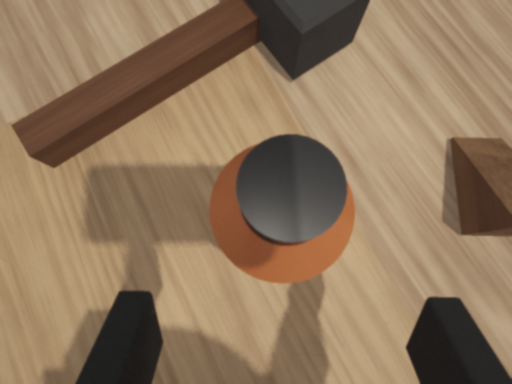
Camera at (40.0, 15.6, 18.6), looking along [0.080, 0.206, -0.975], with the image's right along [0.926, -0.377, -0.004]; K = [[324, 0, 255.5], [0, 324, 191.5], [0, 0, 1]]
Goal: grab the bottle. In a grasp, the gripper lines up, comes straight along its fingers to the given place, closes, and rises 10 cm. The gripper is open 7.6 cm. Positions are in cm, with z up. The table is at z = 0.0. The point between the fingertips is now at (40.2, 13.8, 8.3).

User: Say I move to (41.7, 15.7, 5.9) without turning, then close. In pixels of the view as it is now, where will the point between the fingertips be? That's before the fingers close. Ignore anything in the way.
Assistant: (297, 244)

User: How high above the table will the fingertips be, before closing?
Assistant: 5.9 cm

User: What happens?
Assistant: It's held firmly, and lifts cleanly.

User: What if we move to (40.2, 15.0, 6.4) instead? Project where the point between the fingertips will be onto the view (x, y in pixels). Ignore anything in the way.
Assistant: (267, 278)

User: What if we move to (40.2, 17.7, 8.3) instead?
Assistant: (237, 200)

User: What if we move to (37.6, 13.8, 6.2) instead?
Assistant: (215, 339)

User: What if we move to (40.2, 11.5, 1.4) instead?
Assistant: (292, 342)

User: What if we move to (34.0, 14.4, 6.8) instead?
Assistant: (102, 368)

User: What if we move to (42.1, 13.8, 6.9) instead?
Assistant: (333, 291)
